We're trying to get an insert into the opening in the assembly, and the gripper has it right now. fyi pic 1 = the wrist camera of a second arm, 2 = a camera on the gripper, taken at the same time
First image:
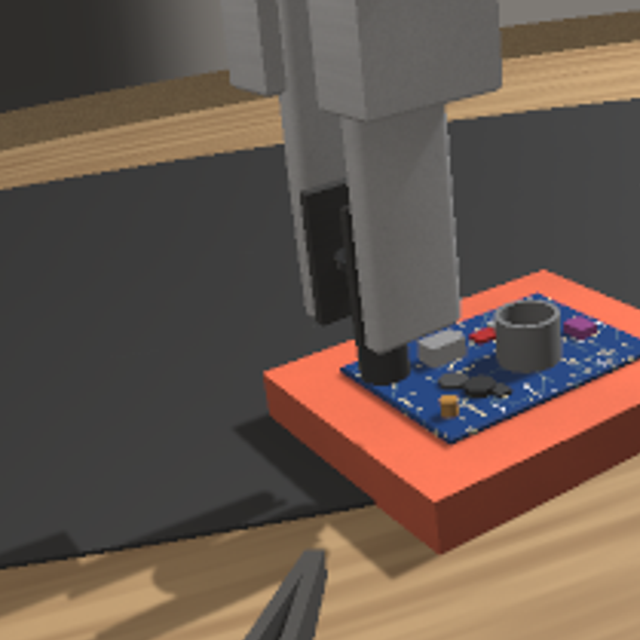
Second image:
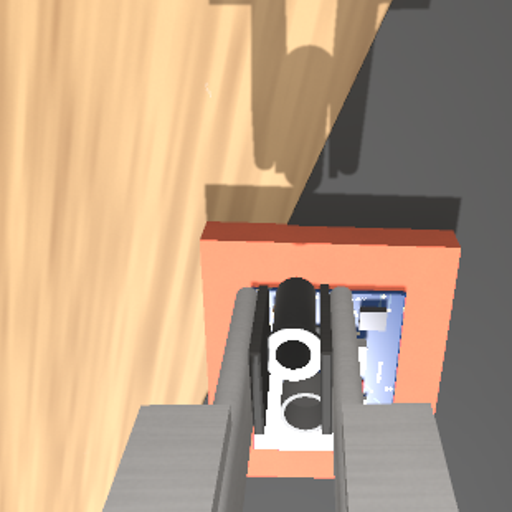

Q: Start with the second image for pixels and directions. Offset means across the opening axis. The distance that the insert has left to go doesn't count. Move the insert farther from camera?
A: Yes
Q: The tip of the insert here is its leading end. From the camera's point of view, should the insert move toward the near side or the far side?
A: Toward the far side.
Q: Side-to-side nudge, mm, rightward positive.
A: 3.7 mm
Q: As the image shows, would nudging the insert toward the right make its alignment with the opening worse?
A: No
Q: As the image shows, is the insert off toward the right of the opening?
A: No
